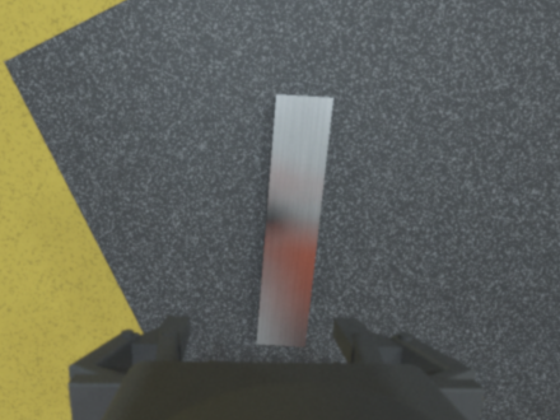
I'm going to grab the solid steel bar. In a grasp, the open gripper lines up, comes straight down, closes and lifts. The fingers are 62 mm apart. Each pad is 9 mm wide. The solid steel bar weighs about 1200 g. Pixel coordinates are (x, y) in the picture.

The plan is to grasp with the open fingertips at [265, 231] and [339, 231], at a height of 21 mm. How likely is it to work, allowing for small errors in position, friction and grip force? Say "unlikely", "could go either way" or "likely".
unlikely
